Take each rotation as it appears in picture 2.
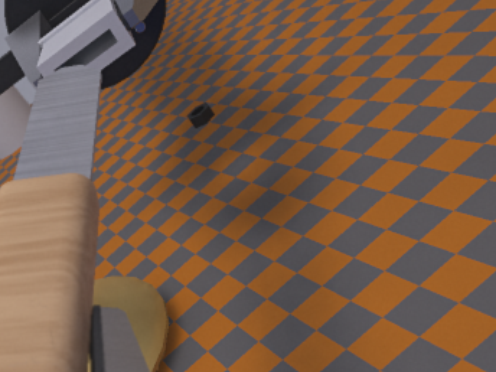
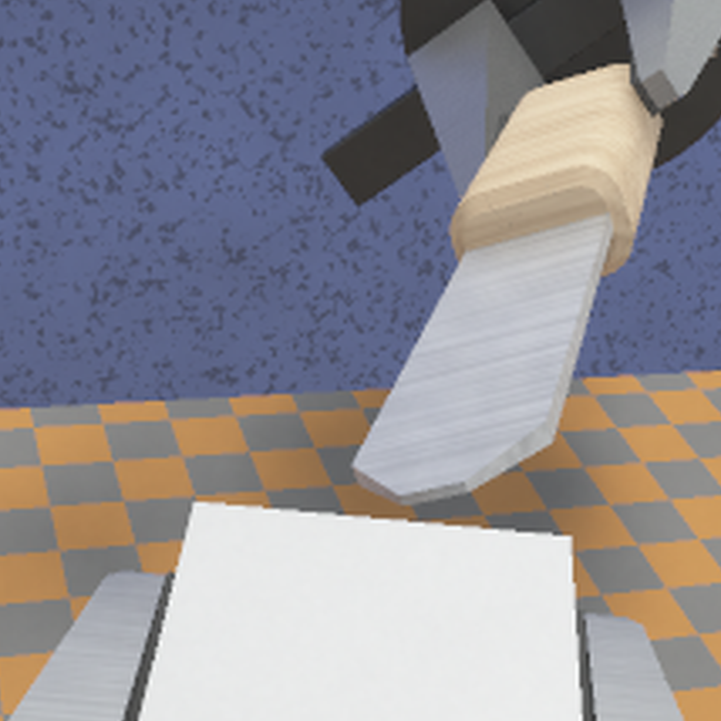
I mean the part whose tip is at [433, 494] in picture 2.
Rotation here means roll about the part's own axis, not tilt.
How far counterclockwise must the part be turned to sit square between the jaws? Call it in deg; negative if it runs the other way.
+17

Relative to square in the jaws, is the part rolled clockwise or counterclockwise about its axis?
Clockwise
